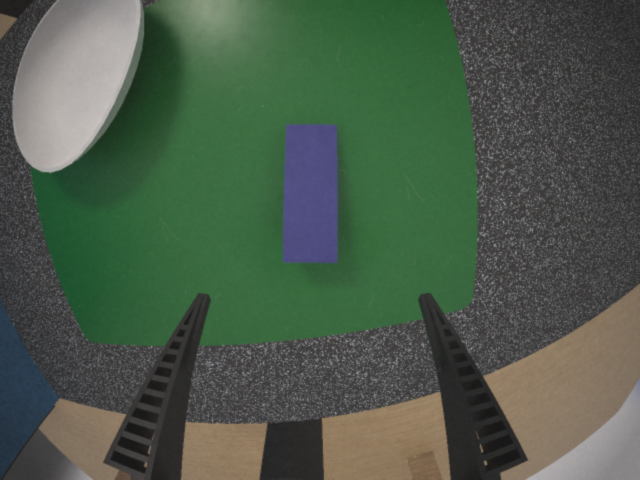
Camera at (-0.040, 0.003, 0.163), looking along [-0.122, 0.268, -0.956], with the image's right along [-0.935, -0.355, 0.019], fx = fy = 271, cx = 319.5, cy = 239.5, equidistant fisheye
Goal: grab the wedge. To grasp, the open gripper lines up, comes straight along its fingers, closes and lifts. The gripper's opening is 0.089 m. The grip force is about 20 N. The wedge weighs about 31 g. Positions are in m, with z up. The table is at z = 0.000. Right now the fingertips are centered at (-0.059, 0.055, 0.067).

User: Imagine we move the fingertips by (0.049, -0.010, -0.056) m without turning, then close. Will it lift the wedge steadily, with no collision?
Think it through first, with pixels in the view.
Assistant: Open fingertips: (176, 211) and (318, 208)
Their height above the table: 0.011 m
Way in: a finger hits the wedge at (322, 226).
Answer: No.
